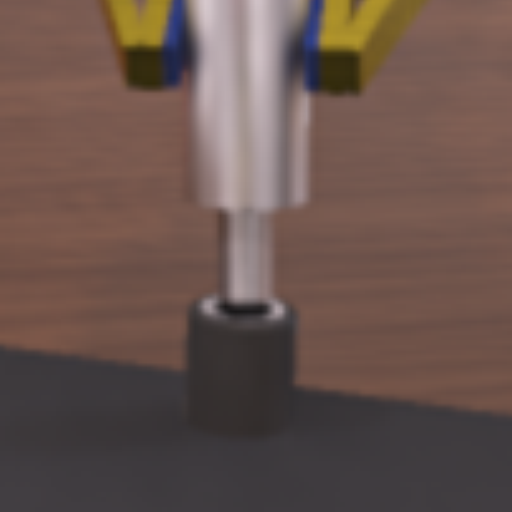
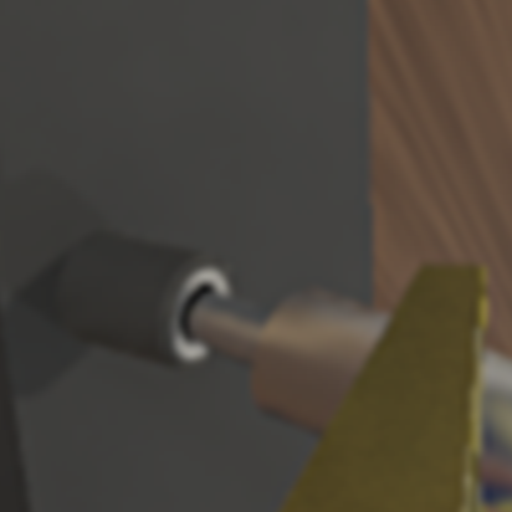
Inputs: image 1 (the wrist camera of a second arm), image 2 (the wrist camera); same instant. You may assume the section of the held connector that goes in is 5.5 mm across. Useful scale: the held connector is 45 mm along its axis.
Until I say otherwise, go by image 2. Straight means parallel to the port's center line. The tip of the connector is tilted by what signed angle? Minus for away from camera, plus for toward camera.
-2°
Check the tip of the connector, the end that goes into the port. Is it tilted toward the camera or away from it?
Away from it
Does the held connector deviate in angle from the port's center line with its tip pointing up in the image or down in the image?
up
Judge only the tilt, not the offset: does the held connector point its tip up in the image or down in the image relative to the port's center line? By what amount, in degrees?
5 degrees up
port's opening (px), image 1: (242, 308)
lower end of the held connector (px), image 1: (243, 304)
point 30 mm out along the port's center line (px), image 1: (256, 21)
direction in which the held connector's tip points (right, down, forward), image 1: [0.01, 0.99, 0.14]
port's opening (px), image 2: (200, 313)
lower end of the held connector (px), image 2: (201, 316)
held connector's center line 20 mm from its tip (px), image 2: (376, 384)
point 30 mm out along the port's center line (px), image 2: (483, 391)
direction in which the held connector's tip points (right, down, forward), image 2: [-0.88, -0.31, 0.37]
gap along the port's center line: 0.3 mm
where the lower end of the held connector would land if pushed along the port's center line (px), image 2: (198, 315)
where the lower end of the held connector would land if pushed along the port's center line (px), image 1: (243, 307)
